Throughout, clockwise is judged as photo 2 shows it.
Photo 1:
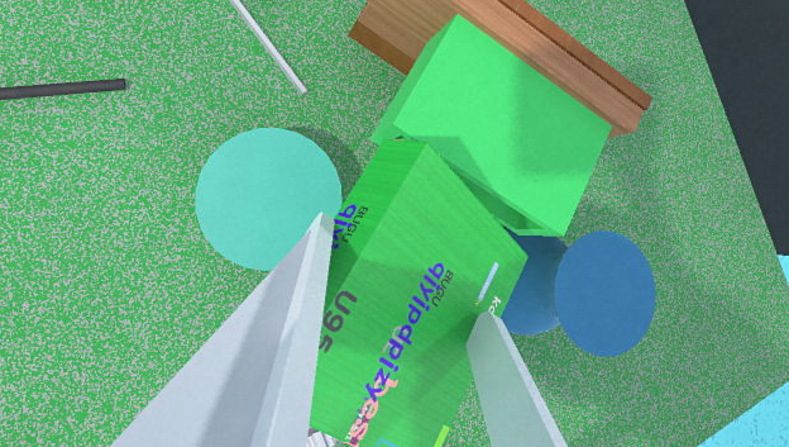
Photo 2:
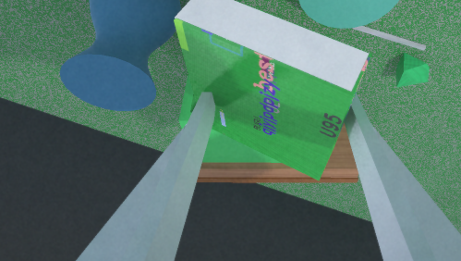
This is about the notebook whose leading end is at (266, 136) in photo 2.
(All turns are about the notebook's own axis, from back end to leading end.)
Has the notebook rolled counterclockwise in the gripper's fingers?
no
